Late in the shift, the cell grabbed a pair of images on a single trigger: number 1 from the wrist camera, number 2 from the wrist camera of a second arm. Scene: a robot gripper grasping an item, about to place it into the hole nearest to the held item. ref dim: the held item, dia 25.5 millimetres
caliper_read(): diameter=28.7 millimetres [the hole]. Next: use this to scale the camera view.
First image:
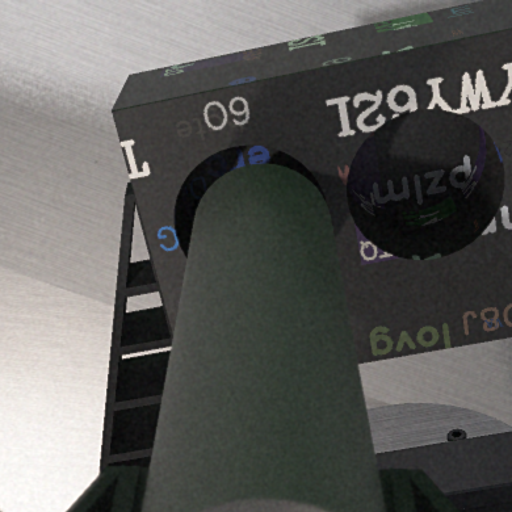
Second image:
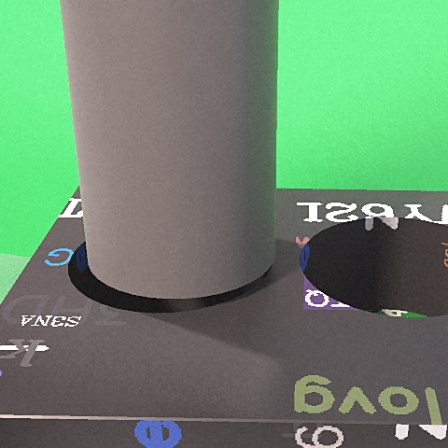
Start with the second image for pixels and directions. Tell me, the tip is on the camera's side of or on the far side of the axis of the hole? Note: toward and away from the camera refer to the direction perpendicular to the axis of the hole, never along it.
camera's side
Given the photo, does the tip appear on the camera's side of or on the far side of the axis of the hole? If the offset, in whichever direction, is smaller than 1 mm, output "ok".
camera's side
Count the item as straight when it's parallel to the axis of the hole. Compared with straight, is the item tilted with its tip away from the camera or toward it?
It's tilted with its tip toward the camera.
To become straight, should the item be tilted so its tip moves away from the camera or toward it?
It should be tilted so its tip moves away from the camera.
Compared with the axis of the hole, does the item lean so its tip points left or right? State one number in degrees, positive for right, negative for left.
-1
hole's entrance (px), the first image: (251, 220)
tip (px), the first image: (262, 231)
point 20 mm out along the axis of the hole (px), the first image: (249, 262)
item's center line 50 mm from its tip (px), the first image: (263, 346)
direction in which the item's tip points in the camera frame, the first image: [0.01, -0.43, 0.90]
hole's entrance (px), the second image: (172, 257)
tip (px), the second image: (183, 252)
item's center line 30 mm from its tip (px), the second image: (172, 30)
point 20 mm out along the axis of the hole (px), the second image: (162, 122)
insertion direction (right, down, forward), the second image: [-0.02, 0.88, 0.48]
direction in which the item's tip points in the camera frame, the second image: [-0.03, 0.89, 0.45]
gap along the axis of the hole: 1.8 mm
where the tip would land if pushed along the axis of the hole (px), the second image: (183, 263)
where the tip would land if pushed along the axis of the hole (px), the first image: (262, 227)
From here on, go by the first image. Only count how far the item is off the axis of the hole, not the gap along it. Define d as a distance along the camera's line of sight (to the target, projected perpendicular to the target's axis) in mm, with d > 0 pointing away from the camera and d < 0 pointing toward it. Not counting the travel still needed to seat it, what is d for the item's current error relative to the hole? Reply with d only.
1.3
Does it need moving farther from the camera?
No.
